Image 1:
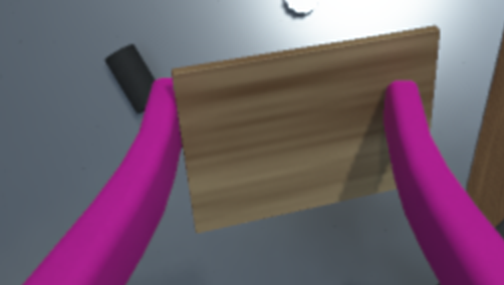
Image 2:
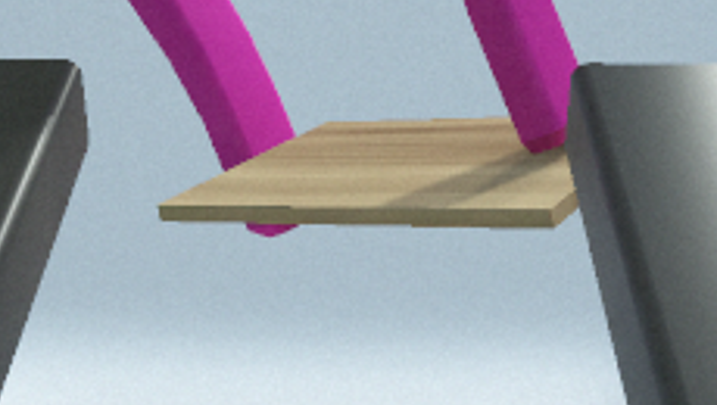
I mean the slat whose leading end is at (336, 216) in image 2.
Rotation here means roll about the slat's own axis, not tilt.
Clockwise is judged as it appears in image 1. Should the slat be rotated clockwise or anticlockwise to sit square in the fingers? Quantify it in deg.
16 degrees clockwise
